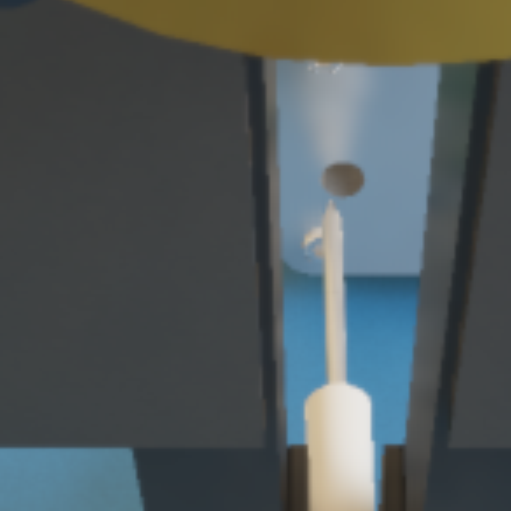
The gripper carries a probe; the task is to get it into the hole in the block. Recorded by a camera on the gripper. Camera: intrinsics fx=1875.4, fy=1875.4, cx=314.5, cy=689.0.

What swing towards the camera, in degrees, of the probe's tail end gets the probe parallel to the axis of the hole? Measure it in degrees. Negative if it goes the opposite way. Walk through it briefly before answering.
Leading end at (331, 199)
30 mm back along its center line: (337, 394)
If it were straight, that would be at (332, 381)
The difference has a component of 13.7 px away from the camera
At about 6.21 px/mm, that's 13.7 / 6.21 = 2.2 mm
Its tail end leans asin(2.2 / 30) = 4° that way, so its leading end points towards the camera
Answer: +4
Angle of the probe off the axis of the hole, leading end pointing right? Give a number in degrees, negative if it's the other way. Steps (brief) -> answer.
Leading end at (331, 199)
30 mm back along its center line: (337, 394)
If it were straight, that would be at (332, 381)
The difference has a component of 4.6 px right
At about 8.89 px/mm, that's 4.6 / 8.89 = 0.5 mm
Its tail end leans asin(0.5 / 30) = 1° that way, so its leading end points left
Answer: -1
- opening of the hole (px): (342, 179)
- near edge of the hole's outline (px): (342, 162)
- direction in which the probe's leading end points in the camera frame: [-0.02, -0.86, 0.50]
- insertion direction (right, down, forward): [0.00, -0.82, 0.57]
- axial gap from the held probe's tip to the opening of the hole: 3.0 mm
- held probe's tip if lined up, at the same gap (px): (343, 196)
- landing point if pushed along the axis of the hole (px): (331, 183)
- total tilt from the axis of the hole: 4 degrees
